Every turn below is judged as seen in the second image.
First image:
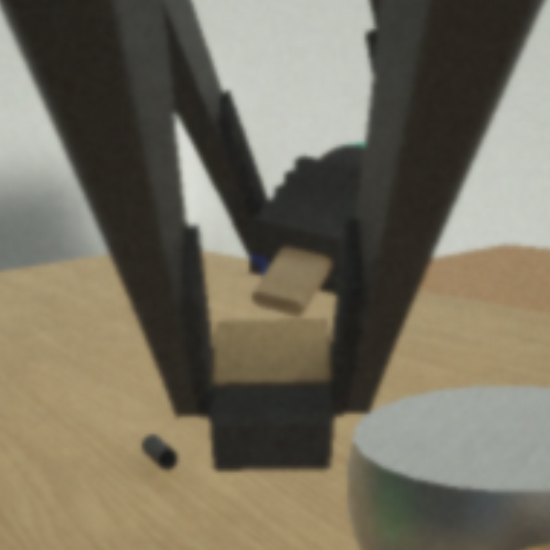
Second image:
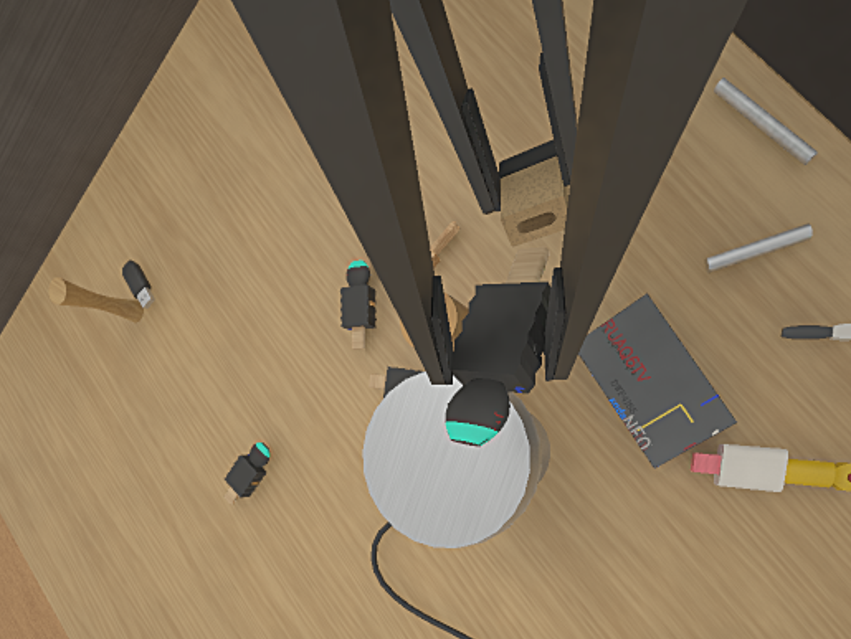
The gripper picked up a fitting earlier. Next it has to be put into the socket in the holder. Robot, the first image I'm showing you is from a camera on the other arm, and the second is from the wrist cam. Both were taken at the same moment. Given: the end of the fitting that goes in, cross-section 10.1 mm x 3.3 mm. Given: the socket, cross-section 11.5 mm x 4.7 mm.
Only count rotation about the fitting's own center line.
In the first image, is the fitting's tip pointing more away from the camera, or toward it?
toward

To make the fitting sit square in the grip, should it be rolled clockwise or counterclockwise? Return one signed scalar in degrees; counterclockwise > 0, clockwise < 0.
-24

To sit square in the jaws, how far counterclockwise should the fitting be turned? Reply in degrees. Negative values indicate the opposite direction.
-24
